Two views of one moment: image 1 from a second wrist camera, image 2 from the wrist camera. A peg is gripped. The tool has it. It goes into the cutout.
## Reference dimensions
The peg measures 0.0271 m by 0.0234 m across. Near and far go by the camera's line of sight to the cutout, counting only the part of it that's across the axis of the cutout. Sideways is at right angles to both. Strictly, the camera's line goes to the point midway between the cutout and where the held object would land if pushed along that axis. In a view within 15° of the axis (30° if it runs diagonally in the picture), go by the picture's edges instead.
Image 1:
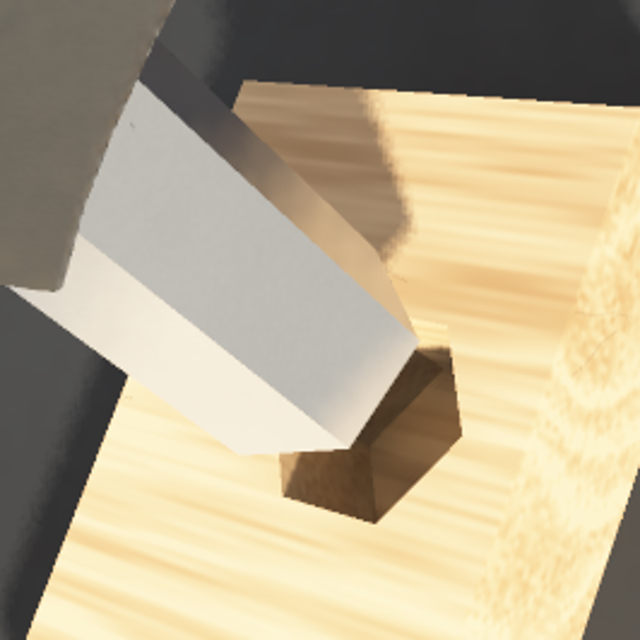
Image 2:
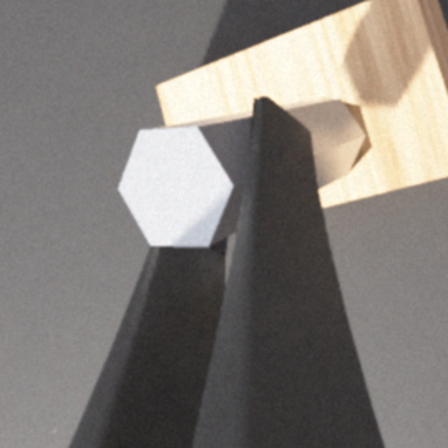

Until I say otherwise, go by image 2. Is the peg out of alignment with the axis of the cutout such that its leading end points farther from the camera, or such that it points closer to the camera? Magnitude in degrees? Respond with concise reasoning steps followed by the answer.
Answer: Leading end at x=323, y=137
50 mm back along its center line: x=249, y=162
If it were straight, that would be at x=232, y=154
The difference has a component of 14.8 px closer to the camera
At about 3.41 px/mm, that's 14.8 / 3.41 = 4.3 mm
Its tail end leans asin(4.3 / 50) = 5° that way, so its leading end points farther from the camera
So: 5° farther
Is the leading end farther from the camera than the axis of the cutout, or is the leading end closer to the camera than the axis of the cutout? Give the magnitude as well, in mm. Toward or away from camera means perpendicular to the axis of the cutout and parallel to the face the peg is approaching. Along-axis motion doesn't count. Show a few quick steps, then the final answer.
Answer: Image 2: leading end at x=323, y=137, cutout at x=334, y=136
Image 1: leading end at x=307, y=352, cutout at x=363, y=412
Let g be the gap along the axis, d the offset away from image 2's camera, and s the offset downward in image 2
s ≈ -0.1 mm
In image 2 it looks 3.3 mm out along the axis: 0.44 g + 0.9 d = 3.3
In image 1 it looks 8.4 mm out along the axis: 0.63 g - 0.11 d - 0.77 s = 8.4
Solving: g = 12.8 mm, d = -2.6 mm
So: 2.6 mm closer
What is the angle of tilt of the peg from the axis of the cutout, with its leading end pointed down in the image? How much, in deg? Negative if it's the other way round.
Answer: -3
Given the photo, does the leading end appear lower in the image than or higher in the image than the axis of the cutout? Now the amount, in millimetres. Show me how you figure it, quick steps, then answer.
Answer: Leading end at x=323, y=137, cutout at x=334, y=136
Gap along the axis ≈ 12.7 mm
Pushed straight in, it lands at x=341, y=134
Its miss has a component of 0.5 px up in the image
Scale that way ≈ 3.09 px/mm
Offset = 0.5 / 3.09 = 0.2 mm
So: 0.2 mm higher
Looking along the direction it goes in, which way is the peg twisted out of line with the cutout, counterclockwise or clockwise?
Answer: It's twisted 17° counterclockwise out of line.
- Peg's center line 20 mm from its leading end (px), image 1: x=210, y=270
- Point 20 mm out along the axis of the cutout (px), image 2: x=305, y=141
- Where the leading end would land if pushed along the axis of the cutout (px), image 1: x=371, y=391
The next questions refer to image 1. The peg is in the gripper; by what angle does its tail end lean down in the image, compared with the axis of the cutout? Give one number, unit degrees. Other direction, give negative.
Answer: -5
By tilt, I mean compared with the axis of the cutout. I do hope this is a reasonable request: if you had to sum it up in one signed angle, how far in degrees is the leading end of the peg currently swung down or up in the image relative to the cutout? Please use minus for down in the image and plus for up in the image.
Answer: -5°
